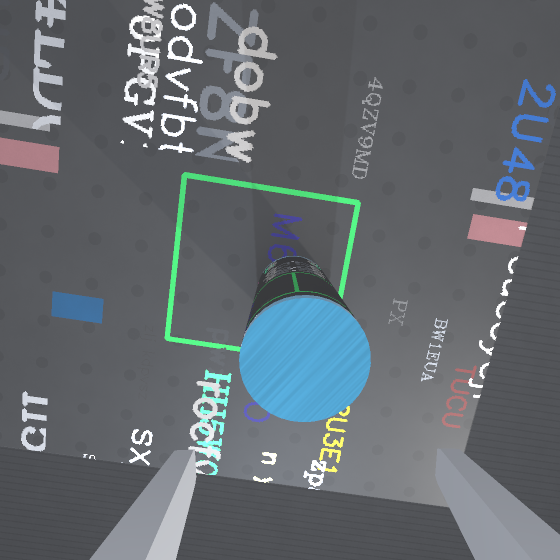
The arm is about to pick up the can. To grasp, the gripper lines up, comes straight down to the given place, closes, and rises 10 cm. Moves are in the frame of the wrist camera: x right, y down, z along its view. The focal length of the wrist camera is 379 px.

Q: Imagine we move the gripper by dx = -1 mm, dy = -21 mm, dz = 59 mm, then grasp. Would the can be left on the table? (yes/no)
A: no
